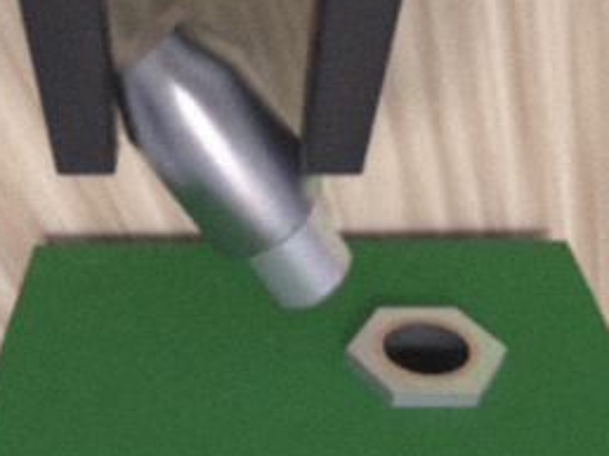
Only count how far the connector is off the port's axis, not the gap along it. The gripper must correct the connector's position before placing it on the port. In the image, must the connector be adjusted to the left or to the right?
To the right
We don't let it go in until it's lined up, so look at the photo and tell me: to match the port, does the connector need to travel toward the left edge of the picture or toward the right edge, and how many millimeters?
Toward the right edge, 17 mm
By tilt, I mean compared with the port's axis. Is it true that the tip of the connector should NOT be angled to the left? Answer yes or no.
no
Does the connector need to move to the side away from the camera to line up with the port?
No
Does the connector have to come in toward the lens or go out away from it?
in
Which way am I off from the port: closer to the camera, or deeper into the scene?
Deeper into the scene.
